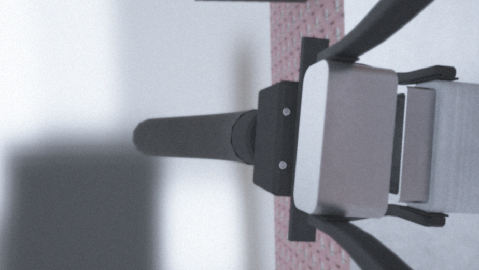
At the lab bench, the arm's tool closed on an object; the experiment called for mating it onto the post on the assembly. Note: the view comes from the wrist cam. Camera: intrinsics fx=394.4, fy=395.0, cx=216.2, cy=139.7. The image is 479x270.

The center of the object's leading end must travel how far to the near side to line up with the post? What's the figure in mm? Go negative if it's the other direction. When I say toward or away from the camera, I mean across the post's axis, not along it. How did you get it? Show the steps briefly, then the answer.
Leading end at [375, 143], post at [392, 143]
Gap along the axis ≈ 12.5 mm
Pushed straight on, it lands at [412, 146]
Its miss has a component of 19.4 px to the near side
Scale that way ≈ 1.76 px/mm
Offset = 19.4 / 1.76 = 11.0 mm
=> -11.0
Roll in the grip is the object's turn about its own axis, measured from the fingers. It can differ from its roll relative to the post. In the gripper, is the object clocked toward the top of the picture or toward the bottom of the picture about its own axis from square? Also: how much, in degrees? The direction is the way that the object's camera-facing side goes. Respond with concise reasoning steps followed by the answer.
Across its leading end, its midline runs from [369, 215] to [381, 71]
Square in the fingers, that would run from [369, 215] to [381, 71]
So it's rolled about 0°
=> 0°
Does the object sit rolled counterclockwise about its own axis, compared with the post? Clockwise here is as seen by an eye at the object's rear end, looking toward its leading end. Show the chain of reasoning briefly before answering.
Across its leading end, its midline runs from [369, 215] to [381, 71]
Matched to the post, that would run from [368, 215] to [382, 71]
So it's rolled about 2° counterclockwise
=> Yes
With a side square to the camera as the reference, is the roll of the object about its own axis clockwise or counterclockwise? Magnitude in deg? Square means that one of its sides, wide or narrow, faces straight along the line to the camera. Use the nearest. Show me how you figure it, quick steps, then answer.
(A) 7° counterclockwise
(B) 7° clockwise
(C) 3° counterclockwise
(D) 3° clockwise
Across its leading end, its midline runs from [369, 215] to [381, 71]
Square to the camera, that would run from [367, 214] to [383, 71]
So it's rolled about 3° counterclockwise
=> C
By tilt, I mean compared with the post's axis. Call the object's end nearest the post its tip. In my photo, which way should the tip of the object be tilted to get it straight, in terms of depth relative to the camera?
Toward the camera
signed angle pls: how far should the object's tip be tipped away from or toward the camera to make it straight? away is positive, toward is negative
-2°
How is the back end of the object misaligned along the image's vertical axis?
Tilted up
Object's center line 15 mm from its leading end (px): [331, 139]
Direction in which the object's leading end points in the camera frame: [0.98, 0.10, 0.15]
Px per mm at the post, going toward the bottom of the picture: 2.9
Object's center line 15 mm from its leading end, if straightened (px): [330, 140]
